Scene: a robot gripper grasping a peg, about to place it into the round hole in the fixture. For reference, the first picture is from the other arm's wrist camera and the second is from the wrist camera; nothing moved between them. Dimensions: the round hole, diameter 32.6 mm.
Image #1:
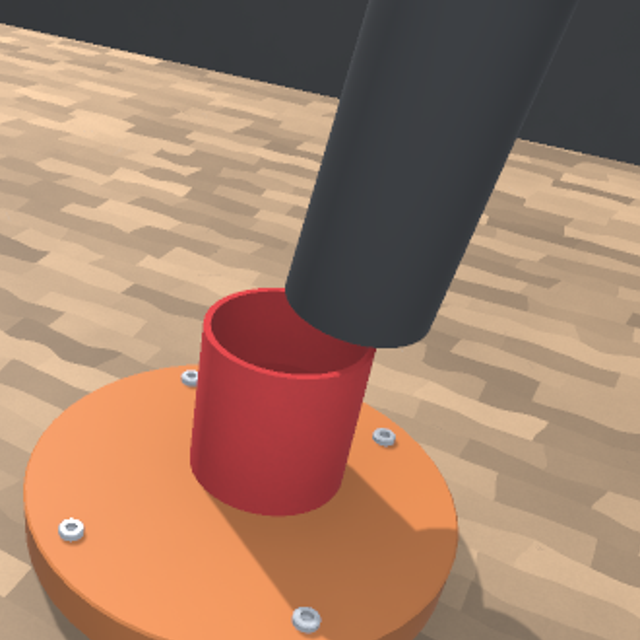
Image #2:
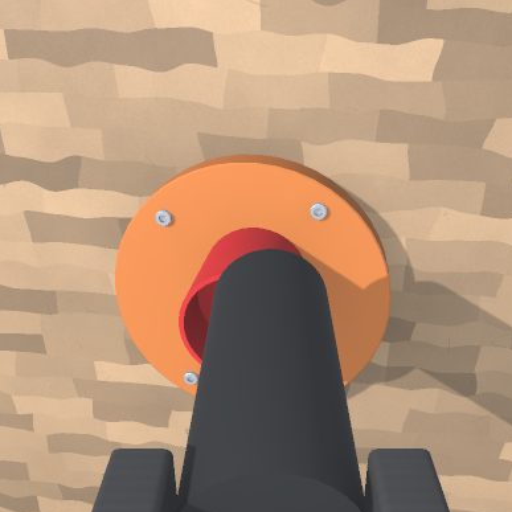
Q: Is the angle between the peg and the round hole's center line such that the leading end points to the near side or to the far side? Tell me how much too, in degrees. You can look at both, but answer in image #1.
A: 2° to the far side
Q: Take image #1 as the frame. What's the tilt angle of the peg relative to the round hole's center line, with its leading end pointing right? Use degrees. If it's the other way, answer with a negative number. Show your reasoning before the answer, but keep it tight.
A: Leading end at (357, 303)
50 mm back along its center line: (452, 48)
If it were straight, that would be at (419, 39)
The difference has a component of 33.6 px right
At about 6.13 px/mm, that's 33.6 / 6.13 = 5.5 mm
Its back end leans asin(5.5 / 50) = 6° that way, so its leading end points left
Answer: -6
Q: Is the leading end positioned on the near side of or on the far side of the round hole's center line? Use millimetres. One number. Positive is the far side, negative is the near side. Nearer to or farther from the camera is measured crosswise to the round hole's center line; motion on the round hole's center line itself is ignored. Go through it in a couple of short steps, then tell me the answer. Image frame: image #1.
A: Image #1: leading end at (357, 303), round hole at (289, 329)
Image #2: leading end at (270, 301), round hole at (238, 328)
Let g be the gap along the axis, d the offset away from image #1's camera, and s the offset to the right in image #1
s ≈ 12.5 mm
In image #1 it looks 7.5 mm out along the axis: 0.87 g + 0.5 d - 0.02 s = 7.5
In image #2 it looks -9.8 mm out along the axis: 0.52 g - 0.72 d - 0.46 s = -9.8
Solving: g = 4.0 mm, d = 8.5 mm
Answer: 8.5
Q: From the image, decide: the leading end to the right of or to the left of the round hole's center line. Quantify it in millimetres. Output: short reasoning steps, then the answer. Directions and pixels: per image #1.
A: Leading end at (357, 303), round hole at (289, 329)
Gap along the axis ≈ 4.0 mm
Pushed straight in, it lands at (353, 319)
Its miss has a component of 60.8 px right
Scale that way ≈ 4.88 px/mm
Offset = 60.8 / 4.88 = 12.5 mm
Answer: 12.5 mm right
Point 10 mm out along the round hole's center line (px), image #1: (297, 285)
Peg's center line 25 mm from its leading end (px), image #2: (270, 351)
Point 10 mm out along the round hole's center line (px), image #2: (232, 347)
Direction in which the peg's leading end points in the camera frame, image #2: [0.00, -0.47, 0.88]
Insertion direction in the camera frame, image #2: [0.12, -0.46, 0.88]
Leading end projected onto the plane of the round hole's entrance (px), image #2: (272, 294)
